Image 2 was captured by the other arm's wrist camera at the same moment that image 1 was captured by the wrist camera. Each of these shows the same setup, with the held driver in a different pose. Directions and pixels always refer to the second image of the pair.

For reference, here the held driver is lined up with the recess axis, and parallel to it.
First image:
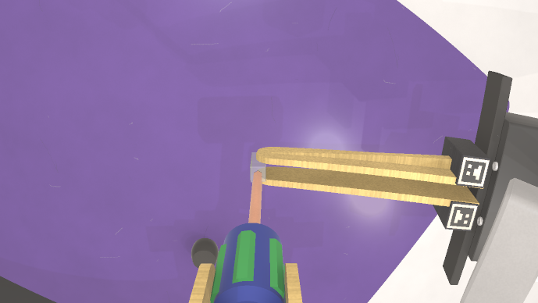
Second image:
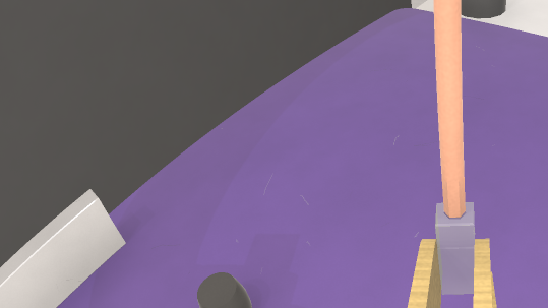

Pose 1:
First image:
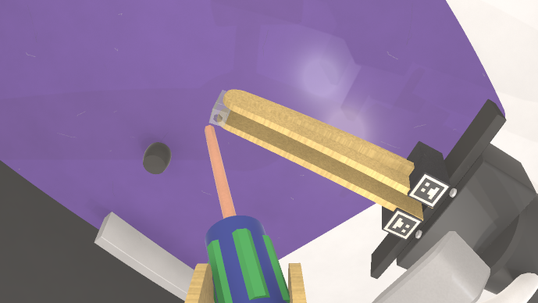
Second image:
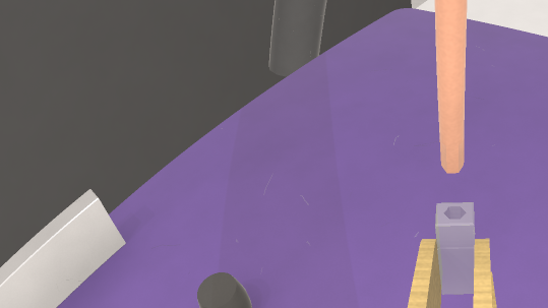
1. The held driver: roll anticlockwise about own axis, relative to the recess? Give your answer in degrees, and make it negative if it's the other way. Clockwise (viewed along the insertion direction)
2
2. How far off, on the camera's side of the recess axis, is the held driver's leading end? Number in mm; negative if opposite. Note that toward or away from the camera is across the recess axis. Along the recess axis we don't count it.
-2

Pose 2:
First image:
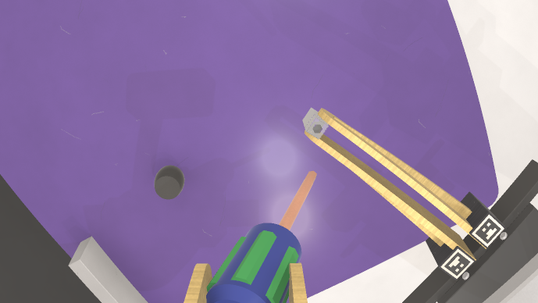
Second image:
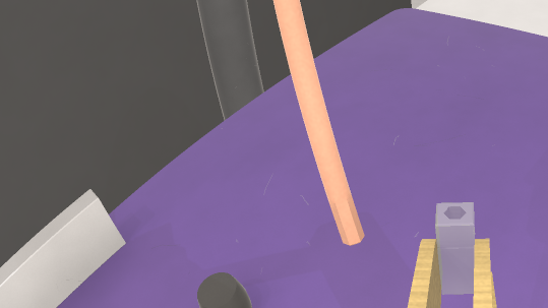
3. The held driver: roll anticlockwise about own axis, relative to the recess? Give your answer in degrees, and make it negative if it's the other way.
21
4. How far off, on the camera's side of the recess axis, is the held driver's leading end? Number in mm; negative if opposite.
7

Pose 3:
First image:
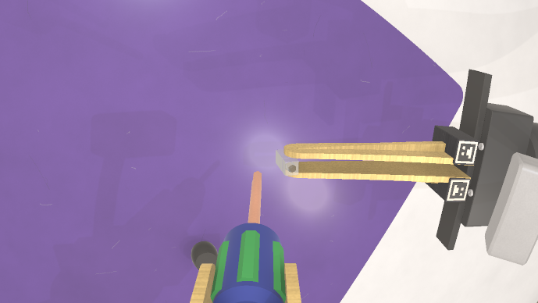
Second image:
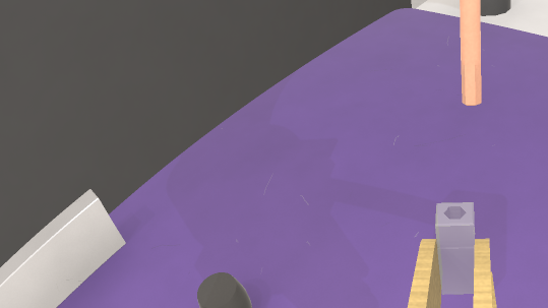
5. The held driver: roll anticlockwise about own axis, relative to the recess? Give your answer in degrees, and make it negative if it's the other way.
-9
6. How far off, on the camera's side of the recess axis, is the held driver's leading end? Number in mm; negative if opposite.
-23

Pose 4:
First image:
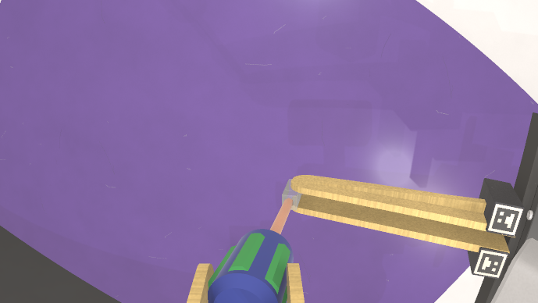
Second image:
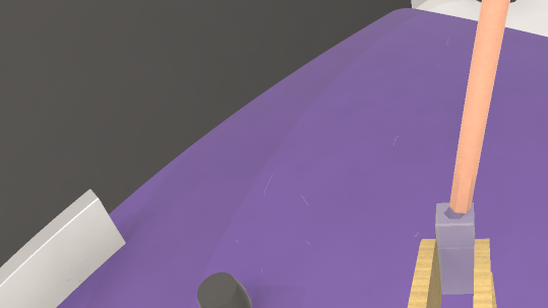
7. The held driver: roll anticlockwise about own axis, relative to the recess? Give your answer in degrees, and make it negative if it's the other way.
1

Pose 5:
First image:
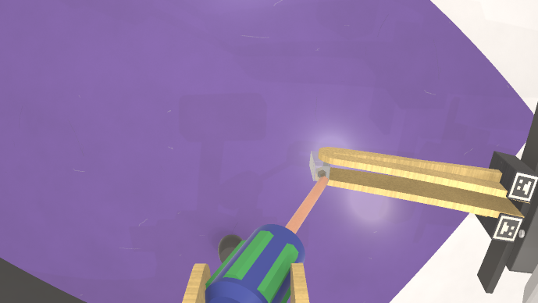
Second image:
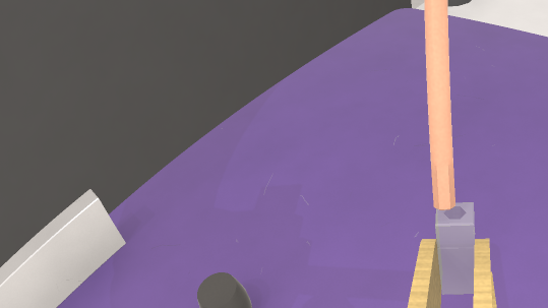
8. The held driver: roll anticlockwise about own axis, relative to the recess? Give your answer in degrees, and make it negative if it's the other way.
4
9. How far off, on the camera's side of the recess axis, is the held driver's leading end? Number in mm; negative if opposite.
1
